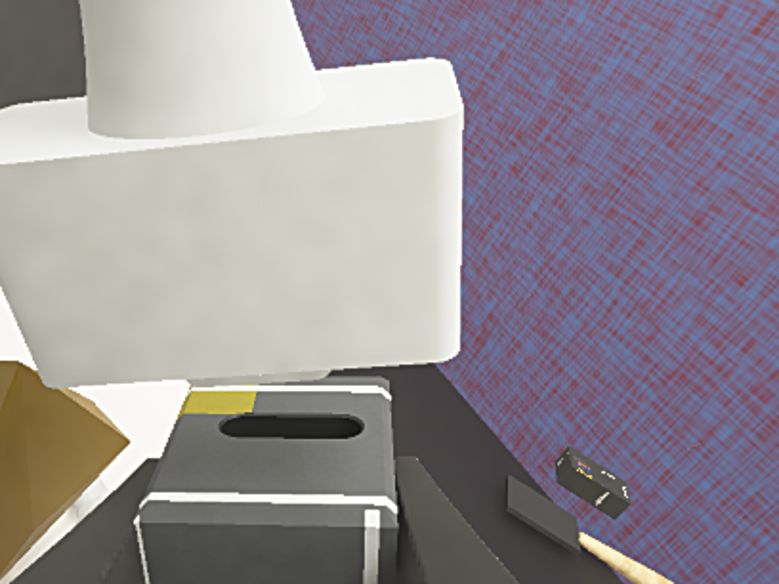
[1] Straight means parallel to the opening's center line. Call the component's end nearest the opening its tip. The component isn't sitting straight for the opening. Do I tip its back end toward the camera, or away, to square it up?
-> Away
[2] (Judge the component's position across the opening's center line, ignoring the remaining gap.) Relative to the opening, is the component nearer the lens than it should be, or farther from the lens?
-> Nearer
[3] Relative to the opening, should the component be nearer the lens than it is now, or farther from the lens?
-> Farther
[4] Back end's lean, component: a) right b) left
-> b
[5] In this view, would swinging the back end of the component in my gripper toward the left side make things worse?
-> Yes
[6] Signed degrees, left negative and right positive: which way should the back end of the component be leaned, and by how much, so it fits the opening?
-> +6.3°
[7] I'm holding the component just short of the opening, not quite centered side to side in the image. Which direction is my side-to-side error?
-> Leftward.
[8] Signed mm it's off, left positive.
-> 4.0 mm
